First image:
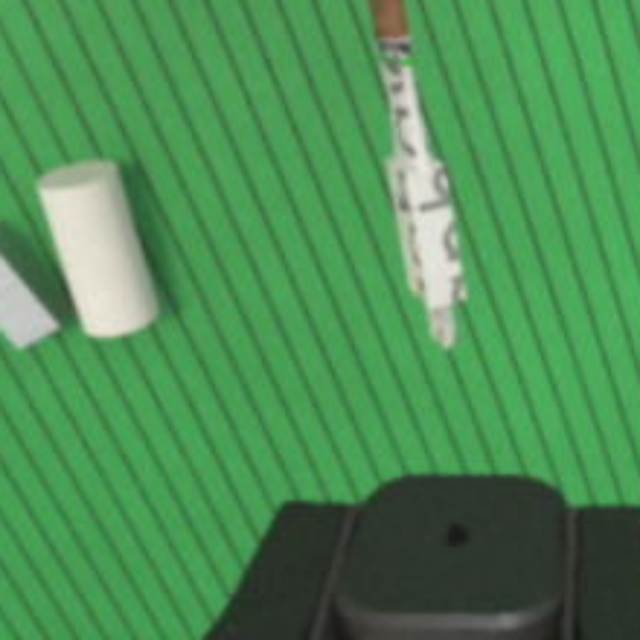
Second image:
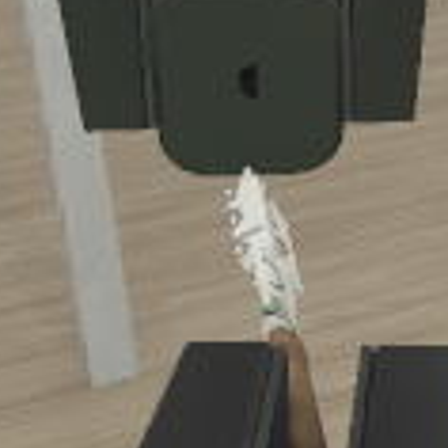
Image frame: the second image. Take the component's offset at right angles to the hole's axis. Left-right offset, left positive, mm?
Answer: -1.0 mm
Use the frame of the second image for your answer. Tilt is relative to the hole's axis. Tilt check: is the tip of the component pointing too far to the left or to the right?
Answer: left
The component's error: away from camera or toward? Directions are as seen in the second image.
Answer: Away from the camera.
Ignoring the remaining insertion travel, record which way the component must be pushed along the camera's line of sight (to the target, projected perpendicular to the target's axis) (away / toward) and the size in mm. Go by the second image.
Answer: Toward, 1.2 mm
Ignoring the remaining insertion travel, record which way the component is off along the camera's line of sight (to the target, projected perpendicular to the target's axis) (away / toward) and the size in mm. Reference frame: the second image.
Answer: Away, 1.2 mm
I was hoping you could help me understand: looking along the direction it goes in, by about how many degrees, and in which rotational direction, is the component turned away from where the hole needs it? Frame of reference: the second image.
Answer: 24° counterclockwise
